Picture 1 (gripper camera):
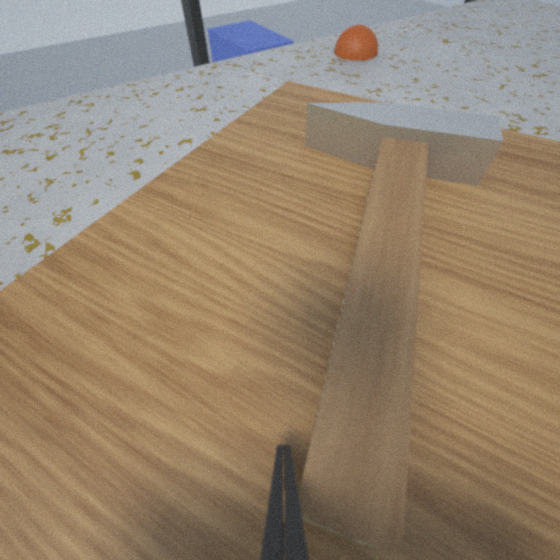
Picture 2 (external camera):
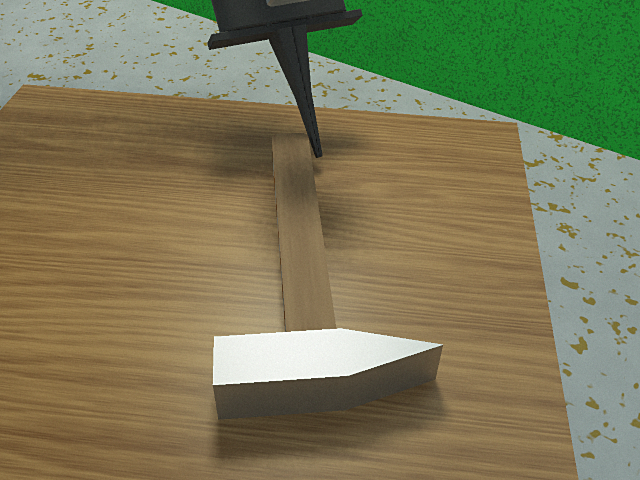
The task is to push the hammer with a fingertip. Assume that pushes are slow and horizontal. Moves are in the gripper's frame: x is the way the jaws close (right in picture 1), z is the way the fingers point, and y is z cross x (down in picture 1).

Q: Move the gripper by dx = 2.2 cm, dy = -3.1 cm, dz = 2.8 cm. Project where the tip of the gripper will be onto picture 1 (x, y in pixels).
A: (334, 339)

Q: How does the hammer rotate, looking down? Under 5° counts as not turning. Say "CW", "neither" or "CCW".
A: neither
